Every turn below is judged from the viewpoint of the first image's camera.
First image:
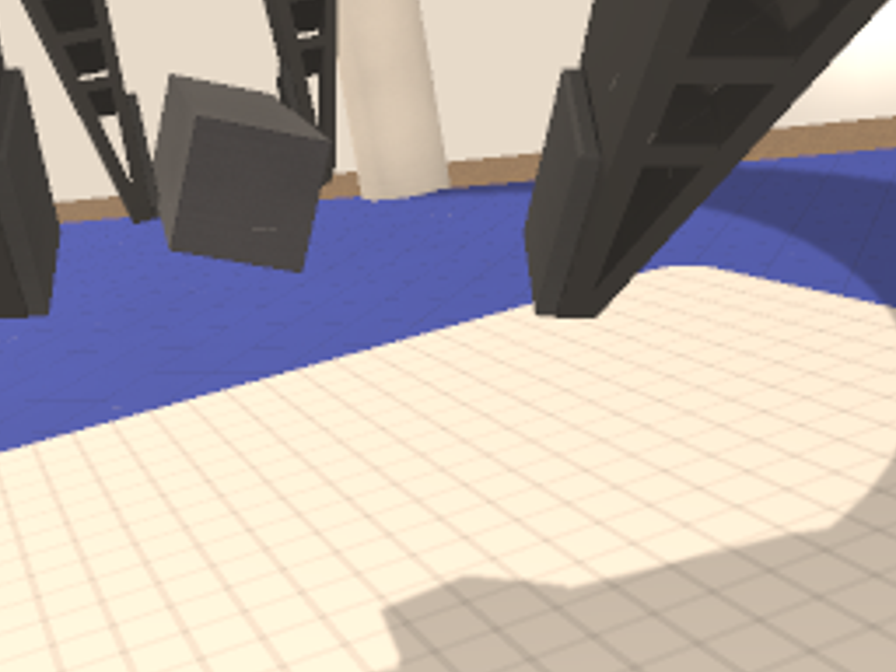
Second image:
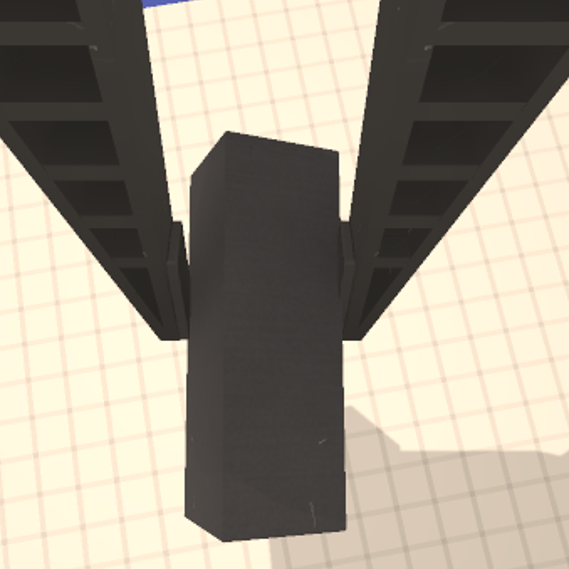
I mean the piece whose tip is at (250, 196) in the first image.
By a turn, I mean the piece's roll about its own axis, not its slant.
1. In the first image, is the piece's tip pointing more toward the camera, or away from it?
toward
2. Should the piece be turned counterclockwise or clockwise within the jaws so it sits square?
counterclockwise
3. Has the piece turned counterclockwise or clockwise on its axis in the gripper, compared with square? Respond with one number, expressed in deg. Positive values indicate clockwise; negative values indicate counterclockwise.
22
